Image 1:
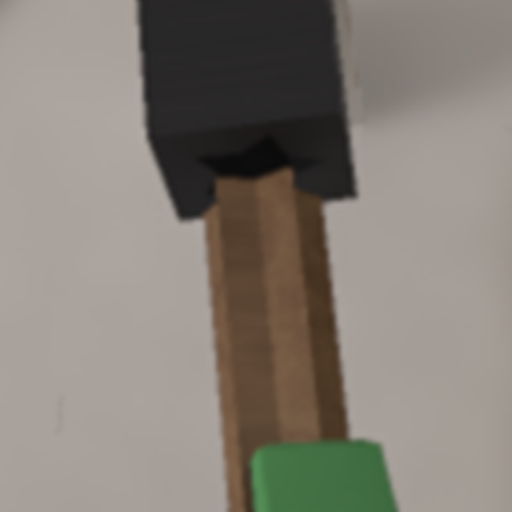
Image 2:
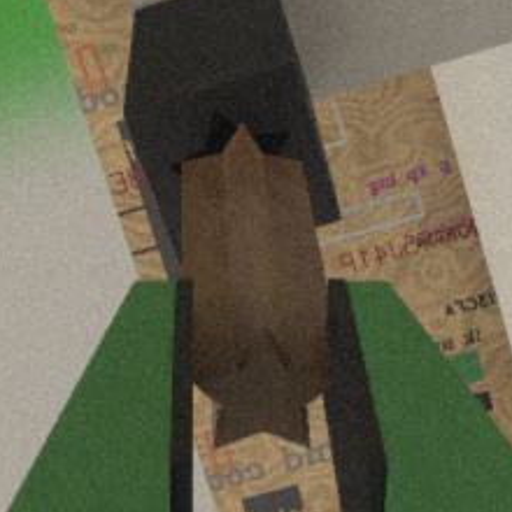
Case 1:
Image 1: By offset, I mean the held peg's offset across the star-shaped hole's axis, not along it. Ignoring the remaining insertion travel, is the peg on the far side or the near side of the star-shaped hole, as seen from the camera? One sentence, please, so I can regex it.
It is on the far side.
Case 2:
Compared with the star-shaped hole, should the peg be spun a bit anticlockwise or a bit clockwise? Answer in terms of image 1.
anticlockwise
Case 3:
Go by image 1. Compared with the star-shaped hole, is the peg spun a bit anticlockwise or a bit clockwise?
clockwise
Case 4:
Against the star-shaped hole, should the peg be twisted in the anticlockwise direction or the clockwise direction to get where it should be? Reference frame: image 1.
anticlockwise
